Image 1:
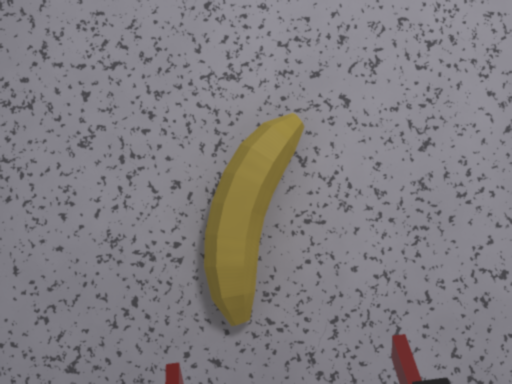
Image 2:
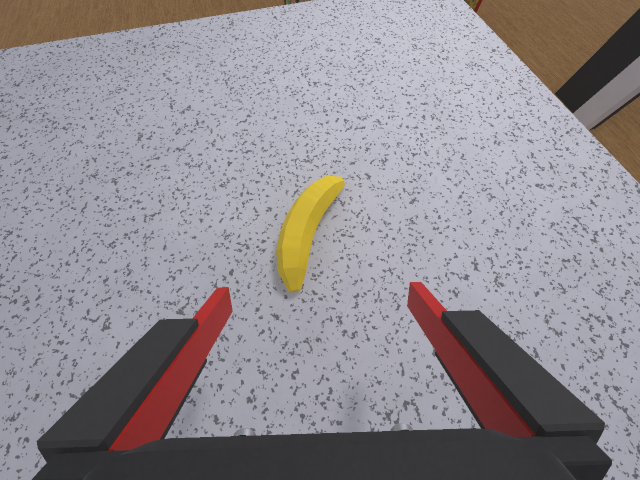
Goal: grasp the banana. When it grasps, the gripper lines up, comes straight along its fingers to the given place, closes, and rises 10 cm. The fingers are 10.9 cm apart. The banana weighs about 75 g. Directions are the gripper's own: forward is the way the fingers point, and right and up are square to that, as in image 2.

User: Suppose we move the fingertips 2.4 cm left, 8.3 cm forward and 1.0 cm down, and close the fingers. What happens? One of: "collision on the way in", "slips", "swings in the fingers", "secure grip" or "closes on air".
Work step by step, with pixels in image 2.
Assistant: Open fingertips: (238, 260) and (350, 257)
Their height above the table: 1.1 cm
Way in: clear.
The fingers overlap it by 1.8 cm from their tips.
Width at the pads: 3.1 cm
Once gripped, the pads press on it about 15° from head-on.
Weight: about 75 g
Center of mass: (306, 222)
The pads can hold that.
Answer: secure grip

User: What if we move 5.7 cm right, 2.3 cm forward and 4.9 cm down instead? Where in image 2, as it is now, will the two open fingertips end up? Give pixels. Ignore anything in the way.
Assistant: (323, 334) and (462, 330)

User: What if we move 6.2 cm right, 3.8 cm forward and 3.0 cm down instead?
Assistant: (329, 302) and (462, 298)

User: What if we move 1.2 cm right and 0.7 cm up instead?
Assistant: (249, 287) and (428, 282)

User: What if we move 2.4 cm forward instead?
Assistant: (243, 279) and (395, 275)
